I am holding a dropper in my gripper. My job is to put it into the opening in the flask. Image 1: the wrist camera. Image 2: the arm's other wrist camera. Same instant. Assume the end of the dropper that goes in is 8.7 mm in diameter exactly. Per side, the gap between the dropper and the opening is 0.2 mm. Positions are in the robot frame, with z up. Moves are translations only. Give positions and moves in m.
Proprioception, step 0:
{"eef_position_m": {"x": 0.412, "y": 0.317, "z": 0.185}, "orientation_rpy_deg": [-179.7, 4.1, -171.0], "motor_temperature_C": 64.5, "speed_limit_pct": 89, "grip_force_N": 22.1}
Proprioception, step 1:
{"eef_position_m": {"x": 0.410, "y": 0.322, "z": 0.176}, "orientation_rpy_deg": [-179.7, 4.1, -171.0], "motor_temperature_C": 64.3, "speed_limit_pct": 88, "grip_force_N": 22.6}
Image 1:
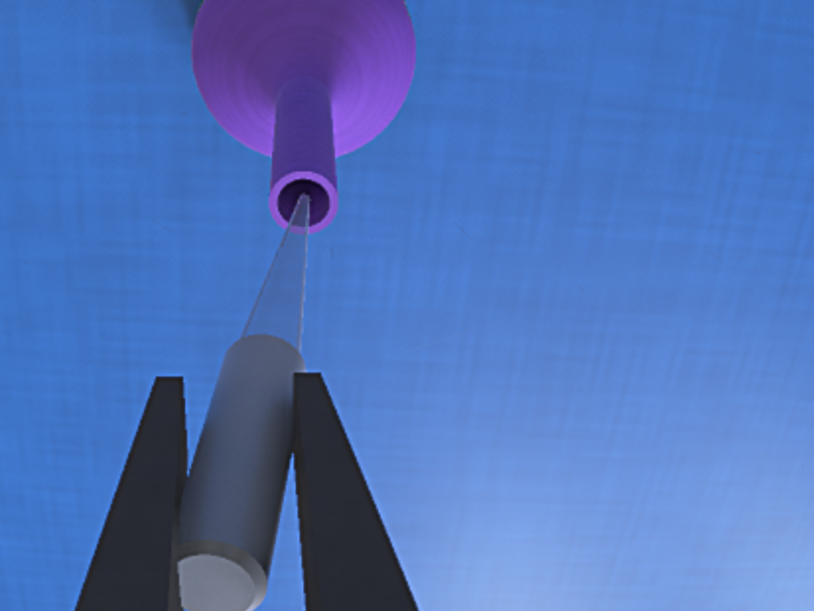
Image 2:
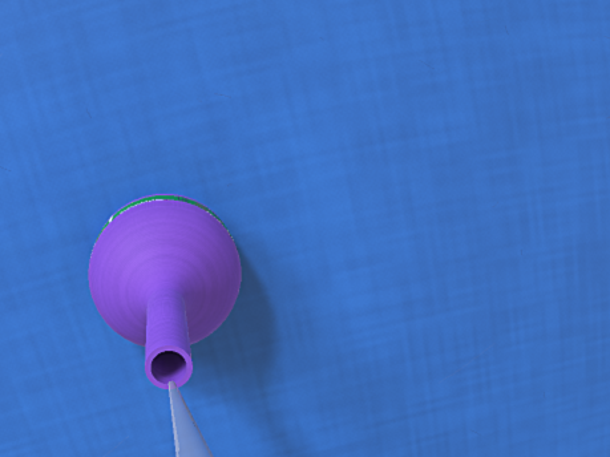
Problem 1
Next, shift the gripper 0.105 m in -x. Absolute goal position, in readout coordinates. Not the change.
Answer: {"x": 0.305, "y": 0.322, "z": 0.176}
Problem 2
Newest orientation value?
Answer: [-179.7, 4.1, -171.0]
